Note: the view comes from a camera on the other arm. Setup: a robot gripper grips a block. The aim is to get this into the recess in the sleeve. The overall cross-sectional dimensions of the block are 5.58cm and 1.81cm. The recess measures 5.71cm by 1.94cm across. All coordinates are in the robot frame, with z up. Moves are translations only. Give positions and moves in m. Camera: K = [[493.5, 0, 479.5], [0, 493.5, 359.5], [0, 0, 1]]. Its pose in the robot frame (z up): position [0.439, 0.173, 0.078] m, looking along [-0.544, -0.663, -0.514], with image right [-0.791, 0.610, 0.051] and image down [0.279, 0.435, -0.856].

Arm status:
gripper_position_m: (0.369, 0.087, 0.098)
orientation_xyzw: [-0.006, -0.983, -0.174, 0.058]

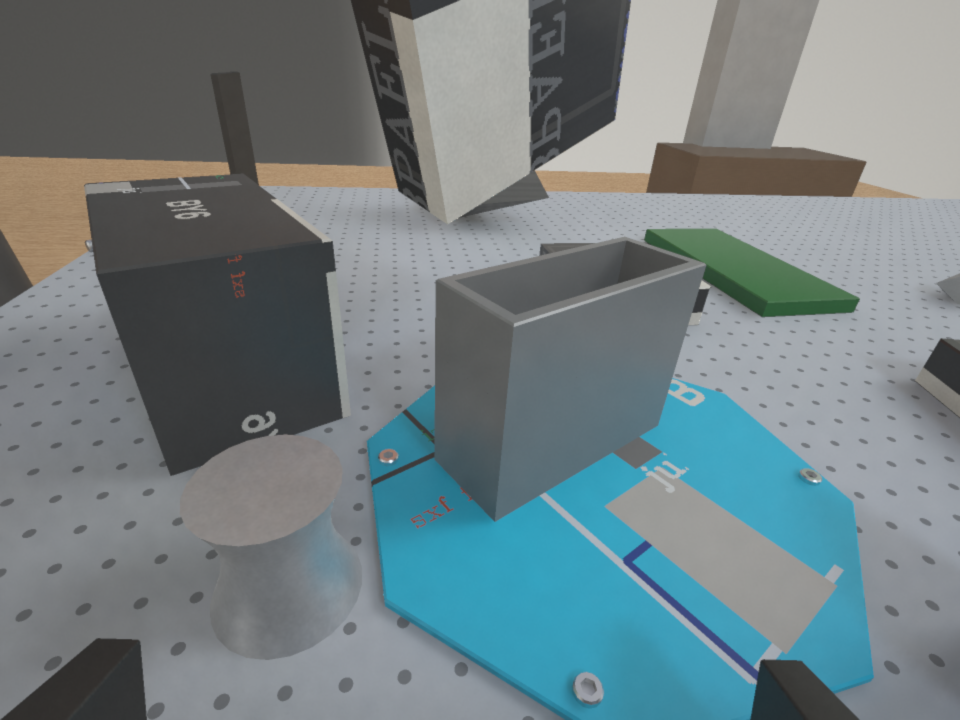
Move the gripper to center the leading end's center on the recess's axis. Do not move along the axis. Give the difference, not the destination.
(0.001, 0.028, 0.000)
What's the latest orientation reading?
[-0.006, -0.983, -0.174, 0.058]
